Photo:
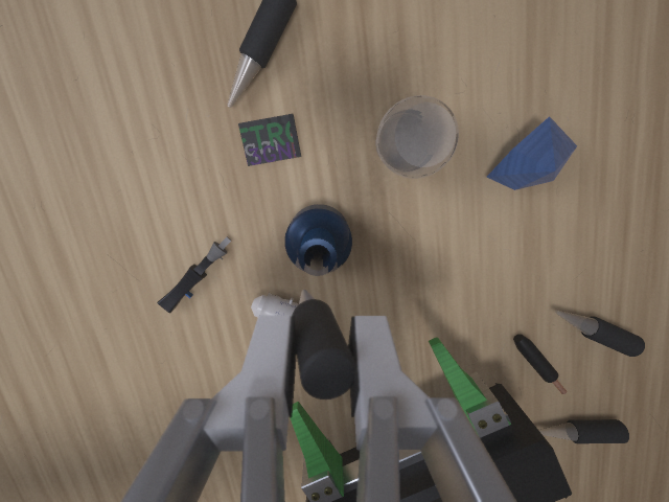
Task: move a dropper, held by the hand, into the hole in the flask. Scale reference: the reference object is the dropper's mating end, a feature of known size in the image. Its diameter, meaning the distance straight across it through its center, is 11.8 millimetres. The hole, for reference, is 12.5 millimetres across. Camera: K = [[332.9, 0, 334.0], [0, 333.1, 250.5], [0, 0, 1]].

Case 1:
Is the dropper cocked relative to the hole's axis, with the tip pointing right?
No
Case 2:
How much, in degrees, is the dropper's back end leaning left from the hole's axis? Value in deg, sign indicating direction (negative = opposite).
-9.2
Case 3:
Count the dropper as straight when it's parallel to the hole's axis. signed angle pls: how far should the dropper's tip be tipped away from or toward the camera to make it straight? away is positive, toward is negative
-1.7°
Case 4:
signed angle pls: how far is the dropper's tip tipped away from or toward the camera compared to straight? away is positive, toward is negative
+1.7°
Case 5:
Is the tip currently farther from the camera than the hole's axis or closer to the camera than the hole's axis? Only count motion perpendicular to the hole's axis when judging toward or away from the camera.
Farther
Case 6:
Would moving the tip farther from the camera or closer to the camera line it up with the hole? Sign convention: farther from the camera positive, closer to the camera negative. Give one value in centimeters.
-1.3
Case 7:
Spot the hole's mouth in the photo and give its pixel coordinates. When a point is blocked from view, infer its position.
[317, 257]
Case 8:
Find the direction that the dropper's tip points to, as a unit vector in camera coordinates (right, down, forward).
[-0.19, -0.23, 0.95]
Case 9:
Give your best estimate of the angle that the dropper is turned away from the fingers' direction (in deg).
32.5
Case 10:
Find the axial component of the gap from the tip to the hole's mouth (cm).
1.1
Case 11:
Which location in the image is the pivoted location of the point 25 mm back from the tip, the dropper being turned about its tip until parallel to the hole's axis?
[300, 316]
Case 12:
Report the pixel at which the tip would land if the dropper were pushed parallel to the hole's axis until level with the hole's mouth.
[305, 283]
